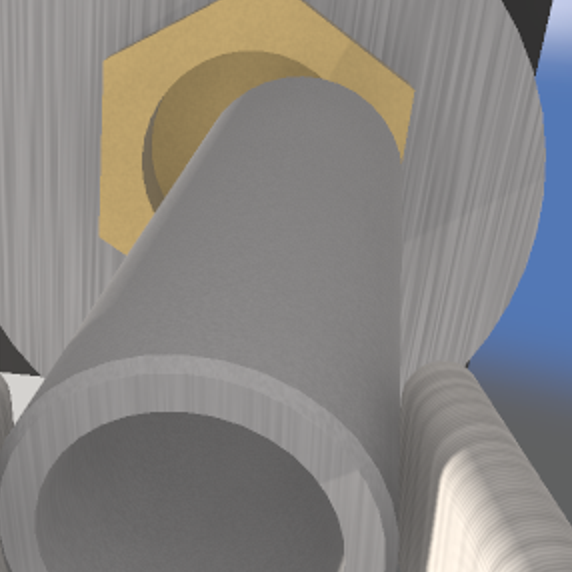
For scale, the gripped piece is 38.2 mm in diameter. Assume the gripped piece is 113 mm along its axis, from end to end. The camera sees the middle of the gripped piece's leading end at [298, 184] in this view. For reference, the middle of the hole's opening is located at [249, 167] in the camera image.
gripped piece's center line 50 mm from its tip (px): [267, 286]
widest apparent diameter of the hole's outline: 221 px
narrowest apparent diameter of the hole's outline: 215 px
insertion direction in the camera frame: [0.08, -0.49, 0.87]
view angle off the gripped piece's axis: 17.2°
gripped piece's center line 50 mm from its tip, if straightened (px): [300, 269]
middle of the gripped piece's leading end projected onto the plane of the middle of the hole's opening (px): [298, 175]
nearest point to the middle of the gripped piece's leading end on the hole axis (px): [247, 176]

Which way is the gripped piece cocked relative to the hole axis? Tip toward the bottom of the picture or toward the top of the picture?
up

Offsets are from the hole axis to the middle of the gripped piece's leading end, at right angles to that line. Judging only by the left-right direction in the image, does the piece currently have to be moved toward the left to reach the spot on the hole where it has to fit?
Yes

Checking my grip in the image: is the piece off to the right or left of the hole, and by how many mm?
Right, 9 mm

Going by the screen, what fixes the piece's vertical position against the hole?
Bring it higher

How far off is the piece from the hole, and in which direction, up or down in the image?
1 mm down

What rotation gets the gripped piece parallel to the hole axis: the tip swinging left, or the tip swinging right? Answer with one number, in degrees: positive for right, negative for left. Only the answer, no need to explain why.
-5.4

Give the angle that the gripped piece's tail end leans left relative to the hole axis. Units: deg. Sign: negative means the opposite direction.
+5.4
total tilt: 6.2°
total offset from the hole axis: 10 mm
